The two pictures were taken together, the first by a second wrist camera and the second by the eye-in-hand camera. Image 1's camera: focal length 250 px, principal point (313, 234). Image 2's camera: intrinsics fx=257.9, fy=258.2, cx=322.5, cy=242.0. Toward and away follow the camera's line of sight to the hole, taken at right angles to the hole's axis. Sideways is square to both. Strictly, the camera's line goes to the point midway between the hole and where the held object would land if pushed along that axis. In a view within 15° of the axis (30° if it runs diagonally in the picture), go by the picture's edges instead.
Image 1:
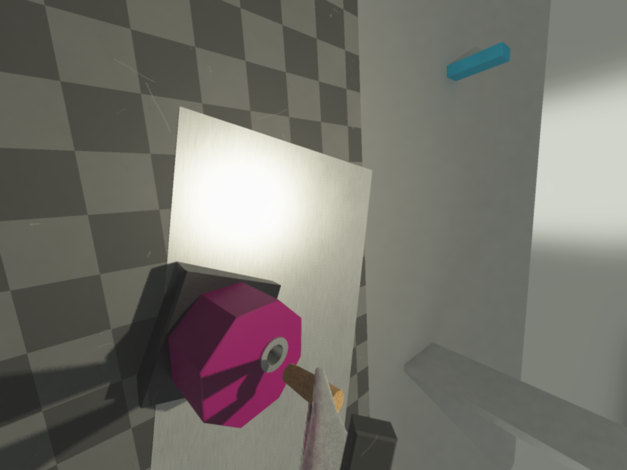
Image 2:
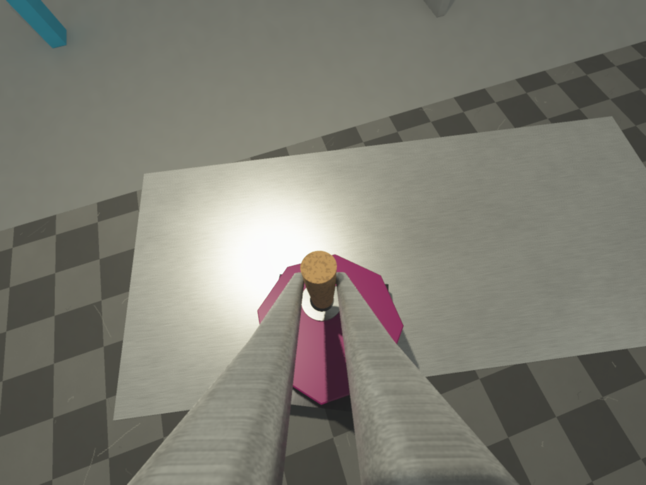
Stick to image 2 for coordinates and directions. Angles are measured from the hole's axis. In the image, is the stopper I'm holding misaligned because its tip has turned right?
Yes
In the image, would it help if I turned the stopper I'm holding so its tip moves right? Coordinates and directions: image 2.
No
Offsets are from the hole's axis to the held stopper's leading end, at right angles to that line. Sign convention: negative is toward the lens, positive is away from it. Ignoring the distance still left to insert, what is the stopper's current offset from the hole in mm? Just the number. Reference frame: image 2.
-6.8
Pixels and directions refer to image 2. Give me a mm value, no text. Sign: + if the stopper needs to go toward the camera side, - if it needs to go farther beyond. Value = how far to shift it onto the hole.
-6.8
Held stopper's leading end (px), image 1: (289, 372)
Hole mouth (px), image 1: (275, 354)
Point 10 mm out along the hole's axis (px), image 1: (283, 360)
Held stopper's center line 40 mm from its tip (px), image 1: (334, 403)
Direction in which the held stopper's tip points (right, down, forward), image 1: [-0.75, -0.11, 0.65]
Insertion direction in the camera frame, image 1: [-0.75, -0.15, 0.65]
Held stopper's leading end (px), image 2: (322, 297)
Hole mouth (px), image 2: (321, 299)
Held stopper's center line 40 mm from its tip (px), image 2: (318, 267)
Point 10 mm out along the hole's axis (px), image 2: (321, 294)
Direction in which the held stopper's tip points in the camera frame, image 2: [0.04, 0.52, 0.85]
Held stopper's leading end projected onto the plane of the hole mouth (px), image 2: (322, 309)
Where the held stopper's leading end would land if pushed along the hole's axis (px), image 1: (268, 357)
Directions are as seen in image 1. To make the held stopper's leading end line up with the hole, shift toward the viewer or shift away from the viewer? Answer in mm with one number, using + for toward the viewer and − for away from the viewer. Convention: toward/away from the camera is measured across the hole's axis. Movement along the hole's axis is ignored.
-5.3
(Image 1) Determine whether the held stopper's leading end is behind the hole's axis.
No
